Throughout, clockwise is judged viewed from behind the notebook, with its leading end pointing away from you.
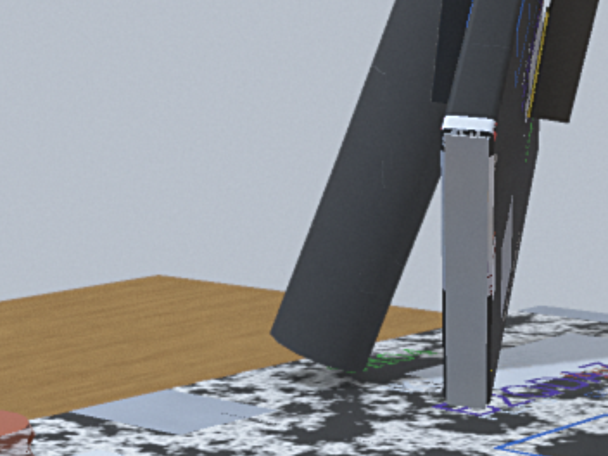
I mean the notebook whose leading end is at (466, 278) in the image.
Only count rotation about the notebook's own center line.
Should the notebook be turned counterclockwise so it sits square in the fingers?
yes
